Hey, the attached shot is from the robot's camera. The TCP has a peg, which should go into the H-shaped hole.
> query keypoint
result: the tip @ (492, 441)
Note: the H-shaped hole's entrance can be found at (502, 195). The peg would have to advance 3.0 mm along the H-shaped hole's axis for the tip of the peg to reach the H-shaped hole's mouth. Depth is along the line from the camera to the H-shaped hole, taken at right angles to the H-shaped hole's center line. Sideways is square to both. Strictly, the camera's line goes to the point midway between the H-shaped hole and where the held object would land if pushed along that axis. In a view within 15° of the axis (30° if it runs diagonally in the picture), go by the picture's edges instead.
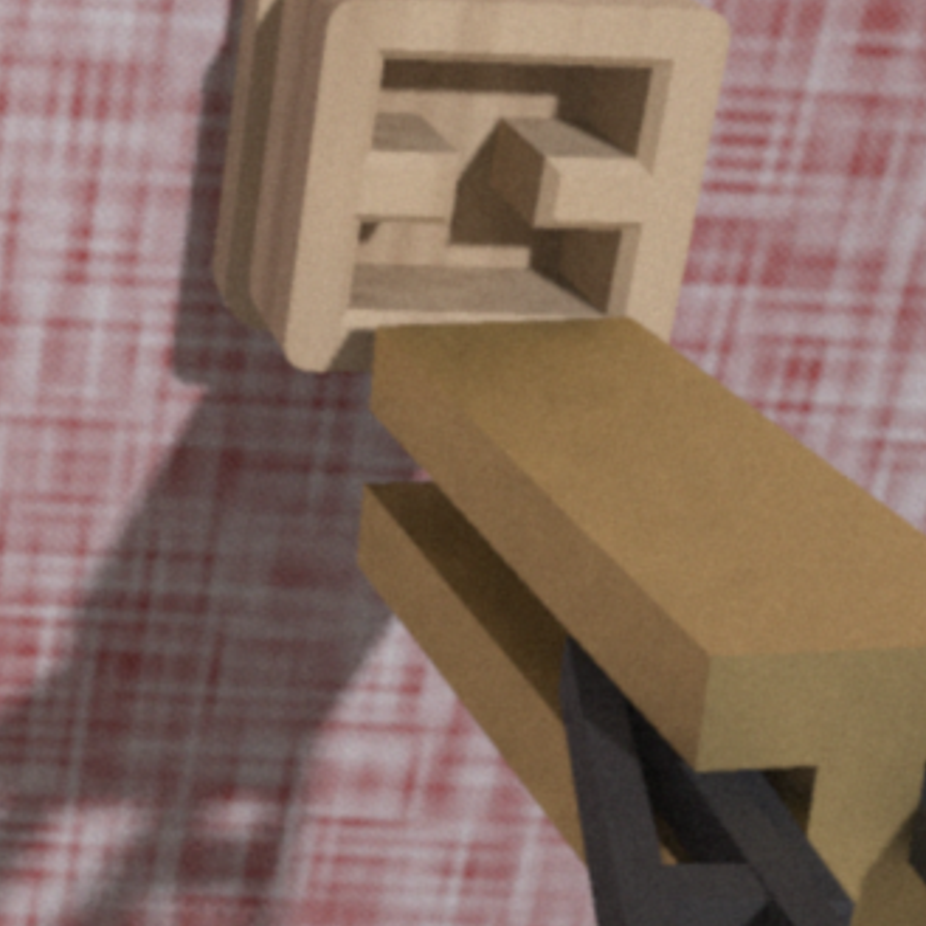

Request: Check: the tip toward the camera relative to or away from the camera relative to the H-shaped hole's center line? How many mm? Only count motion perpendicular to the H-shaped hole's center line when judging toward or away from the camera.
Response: away, 14.7 mm

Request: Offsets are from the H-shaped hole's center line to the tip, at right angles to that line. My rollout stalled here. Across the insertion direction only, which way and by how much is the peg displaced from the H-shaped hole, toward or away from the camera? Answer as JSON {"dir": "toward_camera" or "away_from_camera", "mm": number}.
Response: {"dir": "away_from_camera", "mm": 14.7}

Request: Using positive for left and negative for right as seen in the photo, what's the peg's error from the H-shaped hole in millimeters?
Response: +12.8 mm

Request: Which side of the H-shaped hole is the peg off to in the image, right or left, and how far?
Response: Left, 12.8 mm

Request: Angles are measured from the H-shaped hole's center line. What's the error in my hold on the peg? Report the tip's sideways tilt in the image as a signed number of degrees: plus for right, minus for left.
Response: -5°

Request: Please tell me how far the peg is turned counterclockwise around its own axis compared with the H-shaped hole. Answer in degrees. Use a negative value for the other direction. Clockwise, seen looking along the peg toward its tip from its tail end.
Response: 2

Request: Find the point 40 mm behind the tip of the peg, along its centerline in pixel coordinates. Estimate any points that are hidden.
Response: (775, 722)

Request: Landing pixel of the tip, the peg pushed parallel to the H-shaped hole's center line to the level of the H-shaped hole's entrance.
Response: (478, 424)

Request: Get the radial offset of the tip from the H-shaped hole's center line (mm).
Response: 19.5 mm
